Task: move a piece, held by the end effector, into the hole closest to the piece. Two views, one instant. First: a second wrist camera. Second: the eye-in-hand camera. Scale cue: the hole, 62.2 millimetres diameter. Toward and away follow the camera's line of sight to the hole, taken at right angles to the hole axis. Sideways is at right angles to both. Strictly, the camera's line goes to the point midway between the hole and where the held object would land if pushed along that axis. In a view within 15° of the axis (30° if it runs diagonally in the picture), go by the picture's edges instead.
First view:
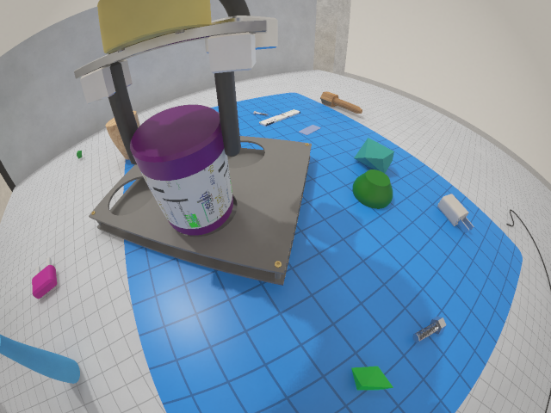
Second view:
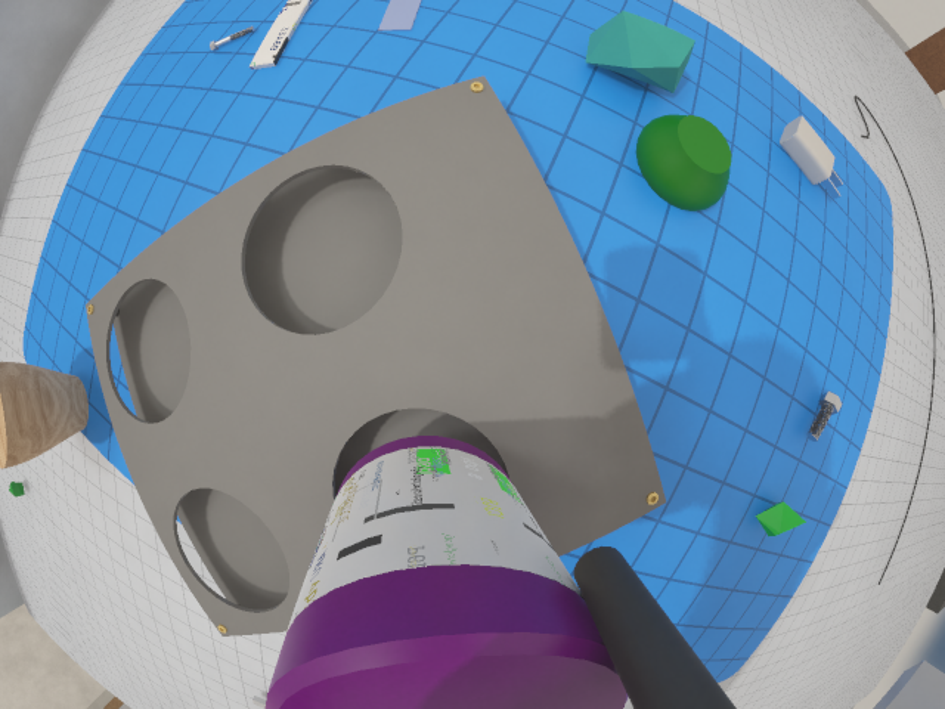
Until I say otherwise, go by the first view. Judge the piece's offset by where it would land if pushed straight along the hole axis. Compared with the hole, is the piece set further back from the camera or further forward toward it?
Further forward
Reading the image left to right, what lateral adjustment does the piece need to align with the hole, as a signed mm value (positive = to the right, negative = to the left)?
+2.1 mm
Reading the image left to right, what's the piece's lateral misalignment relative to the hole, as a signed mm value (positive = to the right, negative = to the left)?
-2.1 mm
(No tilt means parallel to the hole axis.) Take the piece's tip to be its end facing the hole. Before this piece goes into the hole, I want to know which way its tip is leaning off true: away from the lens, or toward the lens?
Away from the lens
